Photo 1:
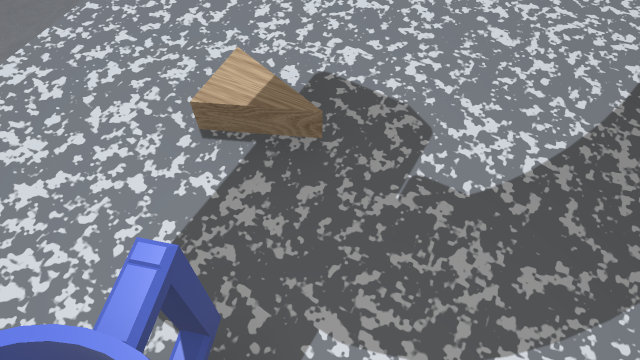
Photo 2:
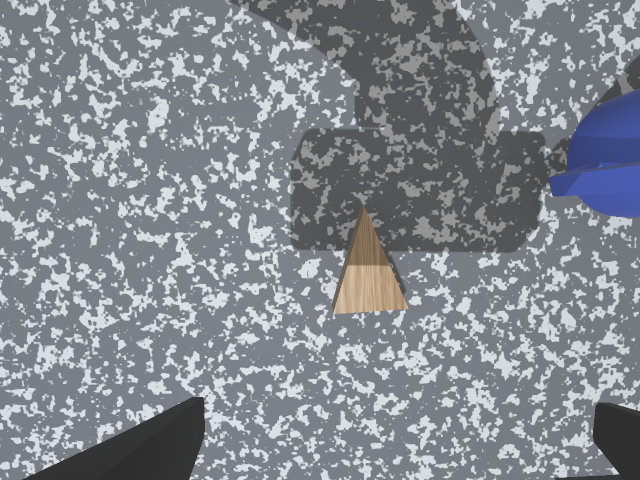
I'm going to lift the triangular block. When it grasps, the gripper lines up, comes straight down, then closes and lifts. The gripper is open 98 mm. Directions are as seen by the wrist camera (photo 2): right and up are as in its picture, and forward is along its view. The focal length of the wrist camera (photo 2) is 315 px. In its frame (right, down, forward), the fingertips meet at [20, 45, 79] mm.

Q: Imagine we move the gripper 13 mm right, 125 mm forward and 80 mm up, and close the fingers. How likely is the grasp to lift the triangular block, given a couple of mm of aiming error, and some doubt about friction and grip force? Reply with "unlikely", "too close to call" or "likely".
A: unlikely

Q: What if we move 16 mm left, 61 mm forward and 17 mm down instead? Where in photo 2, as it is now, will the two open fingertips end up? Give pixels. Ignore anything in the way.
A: [219, 376] and [440, 379]

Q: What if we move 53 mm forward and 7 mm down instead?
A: [250, 362] and [484, 365]

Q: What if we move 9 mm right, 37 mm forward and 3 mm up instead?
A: [266, 352] and [532, 356]

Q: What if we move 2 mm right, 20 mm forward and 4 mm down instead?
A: [234, 392] and [544, 397]

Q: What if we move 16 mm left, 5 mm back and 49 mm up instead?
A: [128, 219] and [543, 224]

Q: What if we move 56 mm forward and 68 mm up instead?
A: [252, 184] and [480, 187]
